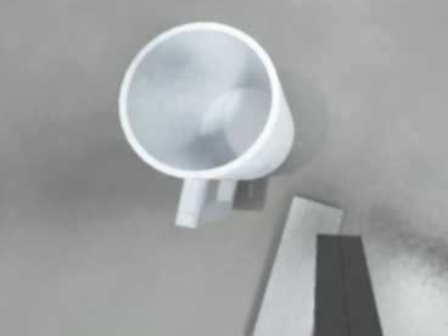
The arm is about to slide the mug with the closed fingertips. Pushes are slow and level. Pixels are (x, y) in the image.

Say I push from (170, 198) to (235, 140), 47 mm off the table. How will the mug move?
It slides, and turns counterclockwise by about 25° (seen from above).
